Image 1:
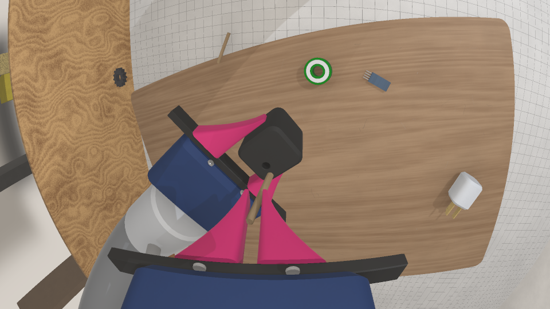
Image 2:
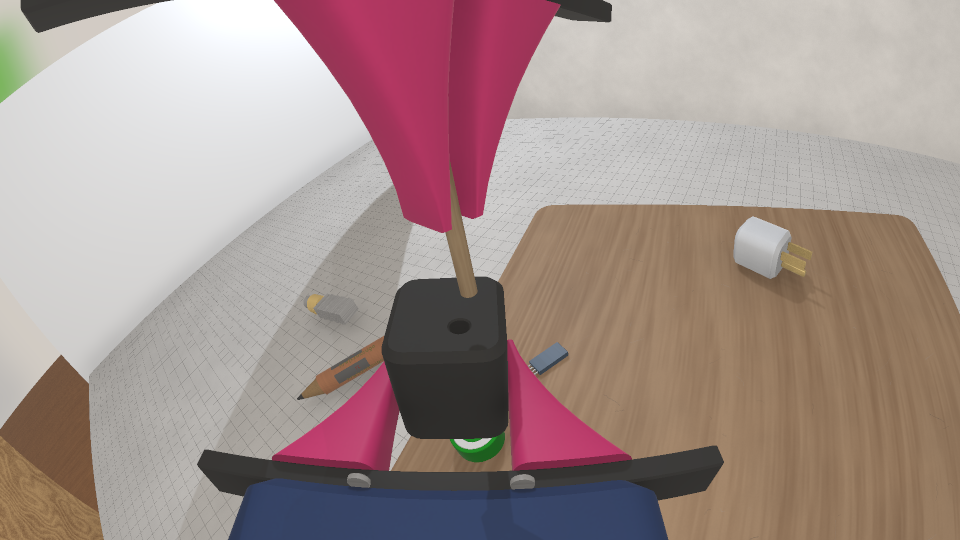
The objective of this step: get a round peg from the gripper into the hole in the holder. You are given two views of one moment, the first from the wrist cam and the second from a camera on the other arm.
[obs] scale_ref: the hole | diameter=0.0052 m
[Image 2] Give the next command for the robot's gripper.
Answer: Tilt the round peg's rear end 6° right and 5° away from the camera, pivoting on its leading end. Move the round peg 3 mm left and 2 mm toward the camera. Then push it straight in.
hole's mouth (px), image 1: x=266, y=166
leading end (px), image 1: x=270, y=175
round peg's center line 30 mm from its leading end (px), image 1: x=255, y=208
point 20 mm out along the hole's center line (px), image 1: x=261, y=185
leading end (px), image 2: x=468, y=291
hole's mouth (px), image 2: x=459, y=325
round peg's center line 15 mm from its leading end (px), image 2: x=457, y=240
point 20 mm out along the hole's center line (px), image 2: x=451, y=256
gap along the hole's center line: 8 mm
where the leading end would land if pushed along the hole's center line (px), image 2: x=471, y=318
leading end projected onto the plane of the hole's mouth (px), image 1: x=271, y=167
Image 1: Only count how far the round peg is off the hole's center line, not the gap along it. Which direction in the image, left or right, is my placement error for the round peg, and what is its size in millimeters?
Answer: Right, 4 mm
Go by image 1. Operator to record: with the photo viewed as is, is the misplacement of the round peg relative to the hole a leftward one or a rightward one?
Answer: Rightward
